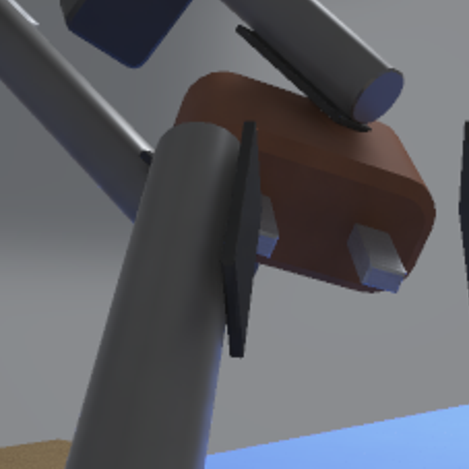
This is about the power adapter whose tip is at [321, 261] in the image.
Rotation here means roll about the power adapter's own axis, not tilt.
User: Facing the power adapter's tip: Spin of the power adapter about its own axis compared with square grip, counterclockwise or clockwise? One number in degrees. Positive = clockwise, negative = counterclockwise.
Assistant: -17
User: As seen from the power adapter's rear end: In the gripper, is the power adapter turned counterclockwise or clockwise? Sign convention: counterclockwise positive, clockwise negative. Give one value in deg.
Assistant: -17
